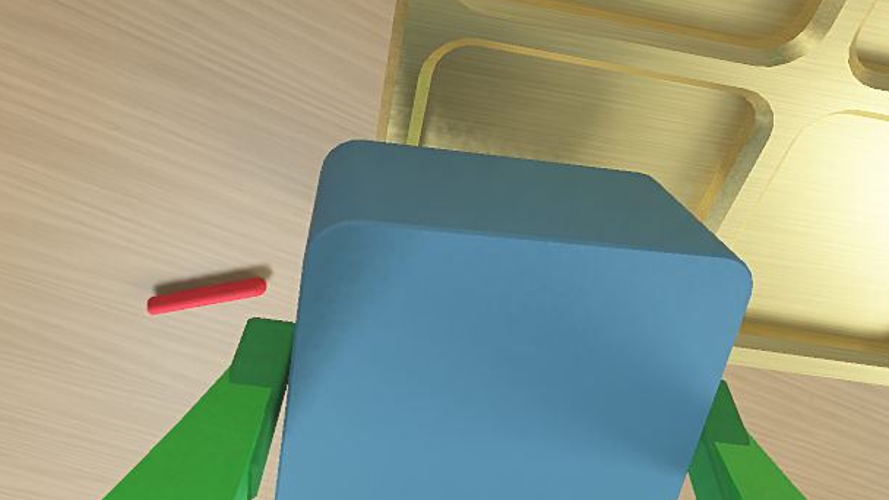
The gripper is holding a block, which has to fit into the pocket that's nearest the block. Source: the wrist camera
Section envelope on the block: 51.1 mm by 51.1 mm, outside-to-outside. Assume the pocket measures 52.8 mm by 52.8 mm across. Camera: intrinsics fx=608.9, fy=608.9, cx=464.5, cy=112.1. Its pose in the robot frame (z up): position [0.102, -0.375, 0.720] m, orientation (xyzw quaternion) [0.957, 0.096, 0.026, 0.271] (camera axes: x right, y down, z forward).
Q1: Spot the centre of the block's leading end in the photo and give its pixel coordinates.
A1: (474, 308)

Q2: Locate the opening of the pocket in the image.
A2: (562, 208)

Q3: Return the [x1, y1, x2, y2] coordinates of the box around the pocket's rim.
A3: [389, 44, 774, 328]

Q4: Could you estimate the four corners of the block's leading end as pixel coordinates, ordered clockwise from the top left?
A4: (325, 134), (670, 175), (589, 443), (287, 436)

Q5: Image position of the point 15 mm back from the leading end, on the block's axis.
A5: (492, 378)

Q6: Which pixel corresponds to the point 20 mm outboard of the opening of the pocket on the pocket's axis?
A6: (580, 299)

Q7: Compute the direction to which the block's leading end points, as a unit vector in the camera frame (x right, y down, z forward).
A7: [-0.15, -0.31, 0.94]

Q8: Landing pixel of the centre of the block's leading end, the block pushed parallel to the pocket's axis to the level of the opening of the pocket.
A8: (473, 233)

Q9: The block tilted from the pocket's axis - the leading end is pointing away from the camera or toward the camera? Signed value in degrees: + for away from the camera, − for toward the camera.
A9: 12

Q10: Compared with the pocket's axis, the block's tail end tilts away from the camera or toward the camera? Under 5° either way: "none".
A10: toward

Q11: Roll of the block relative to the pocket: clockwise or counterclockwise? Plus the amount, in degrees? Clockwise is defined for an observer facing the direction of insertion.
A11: 0°

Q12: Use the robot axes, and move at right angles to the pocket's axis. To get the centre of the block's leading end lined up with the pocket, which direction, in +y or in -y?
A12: +y

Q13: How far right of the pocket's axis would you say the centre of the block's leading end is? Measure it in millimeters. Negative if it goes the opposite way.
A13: -15.9

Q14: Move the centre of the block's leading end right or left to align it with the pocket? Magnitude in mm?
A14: 15.9 mm right

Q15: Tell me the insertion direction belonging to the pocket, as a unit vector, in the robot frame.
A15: [0.00, 0.00, -1.00]

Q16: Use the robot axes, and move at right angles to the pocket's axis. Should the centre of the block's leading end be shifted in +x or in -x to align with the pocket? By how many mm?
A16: 13.8 mm +x

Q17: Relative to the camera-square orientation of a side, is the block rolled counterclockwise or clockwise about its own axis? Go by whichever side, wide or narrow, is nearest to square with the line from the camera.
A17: clockwise

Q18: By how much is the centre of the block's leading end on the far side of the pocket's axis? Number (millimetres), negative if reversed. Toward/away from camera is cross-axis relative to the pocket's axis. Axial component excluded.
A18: 3.9

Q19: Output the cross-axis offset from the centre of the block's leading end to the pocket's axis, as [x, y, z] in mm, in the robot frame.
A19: [13.8, 8.8, 0.0]

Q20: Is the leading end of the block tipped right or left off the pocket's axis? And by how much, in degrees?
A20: 10° left

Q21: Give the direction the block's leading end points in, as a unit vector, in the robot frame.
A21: [-0.10, -0.26, -0.96]
